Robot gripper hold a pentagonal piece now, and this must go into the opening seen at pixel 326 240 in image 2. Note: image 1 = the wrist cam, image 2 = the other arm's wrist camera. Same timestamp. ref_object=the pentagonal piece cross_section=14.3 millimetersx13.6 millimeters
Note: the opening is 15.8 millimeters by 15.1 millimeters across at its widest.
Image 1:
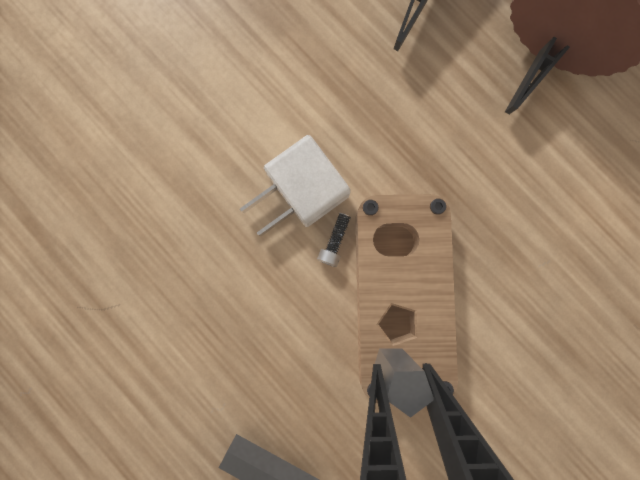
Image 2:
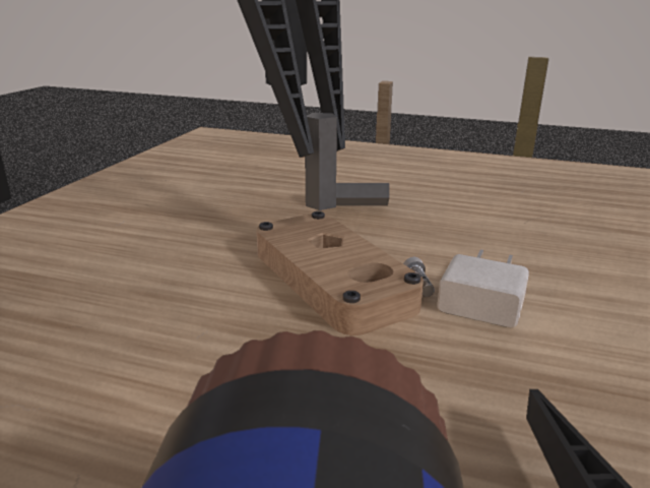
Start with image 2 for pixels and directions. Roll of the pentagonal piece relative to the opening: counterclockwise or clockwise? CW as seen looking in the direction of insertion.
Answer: Counterclockwise

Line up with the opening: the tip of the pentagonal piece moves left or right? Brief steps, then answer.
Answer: Tip at [321, 205], opening at [326, 240]
Gap along the axis ≈ 11.3 mm
Pushed straight in, it lands at [321, 227]
Its miss has a component of 5.6 px left
Scale that way ≈ 2.16 px/mm
Offset = 5.6 / 2.16 = 2.6 mm
=> Right

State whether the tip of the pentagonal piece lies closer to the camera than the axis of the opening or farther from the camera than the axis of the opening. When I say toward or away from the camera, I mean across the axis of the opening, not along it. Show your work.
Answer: Tip at [321, 205], opening at [326, 240]
Gap along the axis ≈ 11.3 mm
Pushed straight in, it lands at [321, 227]
Its miss has a component of 13.1 px farther from the camera
Scale that way ≈ 0.88 px/mm
Offset = 13.1 / 0.88 = 14.9 mm
=> Farther

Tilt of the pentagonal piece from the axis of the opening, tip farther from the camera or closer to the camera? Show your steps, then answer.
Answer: Tip at [321, 205]
30 mm back along its center line: [321, 141]
If it were straight, that would be at [321, 141]
The difference has a component of 0.5 px farther from the camera
At about 0.58 px/mm, that's 0.5 / 0.58 = 0.9 mm
Its tail end leans asin(0.9 / 30) = 2° that way, so its tip points closer to the camera
=> Closer

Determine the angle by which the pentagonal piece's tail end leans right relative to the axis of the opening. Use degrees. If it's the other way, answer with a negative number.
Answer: 0
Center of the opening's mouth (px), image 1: [398, 324]
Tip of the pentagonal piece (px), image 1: [390, 364]
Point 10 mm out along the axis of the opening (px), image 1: [402, 326]
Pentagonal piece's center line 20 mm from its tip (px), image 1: [398, 375]
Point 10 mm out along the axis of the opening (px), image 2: [326, 220]
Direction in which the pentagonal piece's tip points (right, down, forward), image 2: [-0.01, 0.92, 0.40]
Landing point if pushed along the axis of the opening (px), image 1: [387, 359]

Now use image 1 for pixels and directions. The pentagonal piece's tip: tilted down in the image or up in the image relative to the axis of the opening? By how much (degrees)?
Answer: 1° up

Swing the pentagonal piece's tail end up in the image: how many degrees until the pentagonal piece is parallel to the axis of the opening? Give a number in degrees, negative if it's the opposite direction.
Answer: 1
